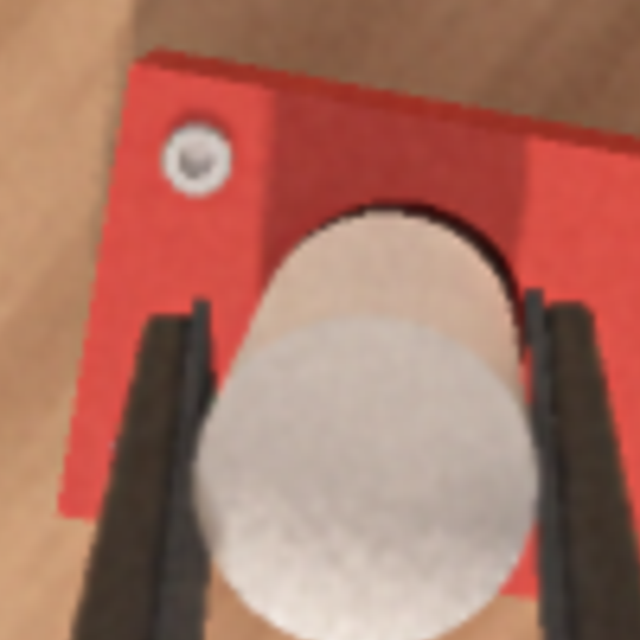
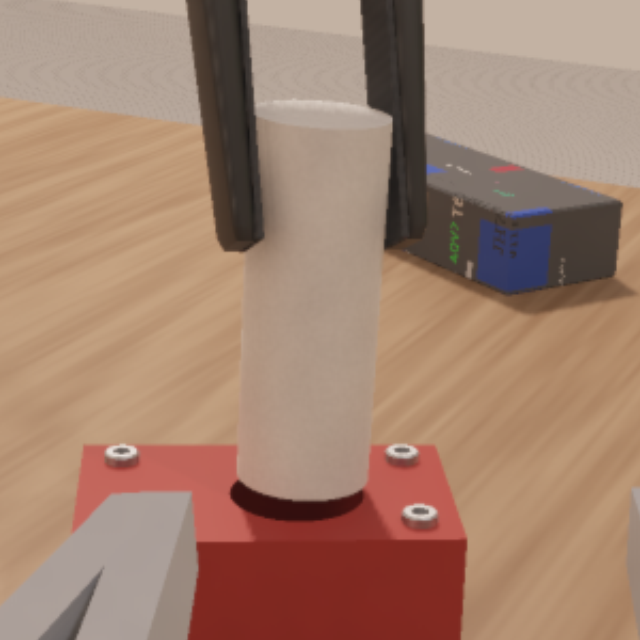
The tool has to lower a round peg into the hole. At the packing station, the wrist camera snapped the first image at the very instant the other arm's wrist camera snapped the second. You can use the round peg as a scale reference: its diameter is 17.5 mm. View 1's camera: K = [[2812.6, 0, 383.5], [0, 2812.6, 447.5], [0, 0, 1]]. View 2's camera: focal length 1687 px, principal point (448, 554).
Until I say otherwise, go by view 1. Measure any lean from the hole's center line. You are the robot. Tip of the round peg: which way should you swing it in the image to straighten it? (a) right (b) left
b

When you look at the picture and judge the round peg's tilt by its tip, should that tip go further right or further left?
The tip should go further left.

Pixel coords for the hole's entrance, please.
(396, 331)

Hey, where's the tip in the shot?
(385, 343)

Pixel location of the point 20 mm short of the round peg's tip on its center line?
(378, 393)

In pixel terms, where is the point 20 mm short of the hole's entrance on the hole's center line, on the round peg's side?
(402, 377)

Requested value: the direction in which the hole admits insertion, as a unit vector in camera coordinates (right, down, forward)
[-0.01, -0.18, 0.98]

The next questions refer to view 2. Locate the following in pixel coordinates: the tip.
(302, 474)

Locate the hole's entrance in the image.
(297, 493)

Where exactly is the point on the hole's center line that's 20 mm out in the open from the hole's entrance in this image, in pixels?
(299, 351)

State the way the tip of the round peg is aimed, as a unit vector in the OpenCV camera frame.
[-0.08, 0.90, 0.42]

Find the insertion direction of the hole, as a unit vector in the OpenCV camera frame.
[-0.06, 0.90, 0.44]

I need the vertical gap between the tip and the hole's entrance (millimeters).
3

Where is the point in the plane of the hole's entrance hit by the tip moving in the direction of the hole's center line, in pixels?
(302, 491)

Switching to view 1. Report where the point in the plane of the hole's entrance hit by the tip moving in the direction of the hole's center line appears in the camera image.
(384, 337)

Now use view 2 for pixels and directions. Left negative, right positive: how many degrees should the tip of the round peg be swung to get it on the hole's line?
2°

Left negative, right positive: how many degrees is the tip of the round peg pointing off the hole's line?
-2°
